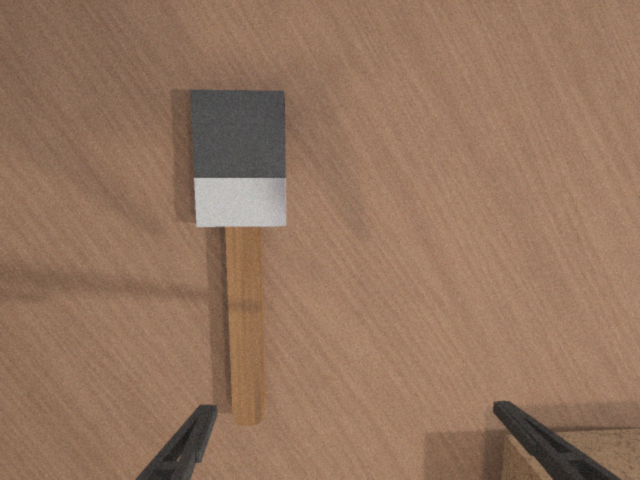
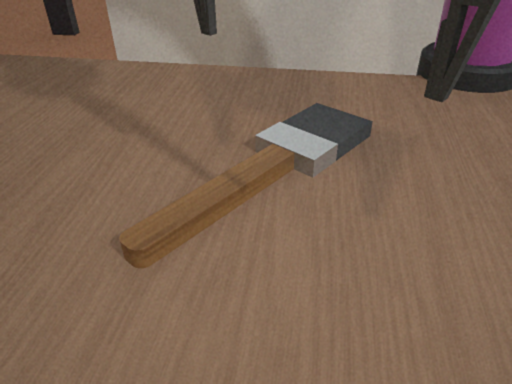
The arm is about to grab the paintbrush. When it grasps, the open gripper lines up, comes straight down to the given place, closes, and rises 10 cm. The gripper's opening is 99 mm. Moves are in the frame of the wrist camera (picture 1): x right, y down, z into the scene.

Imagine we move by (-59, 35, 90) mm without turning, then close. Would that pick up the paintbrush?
Yes
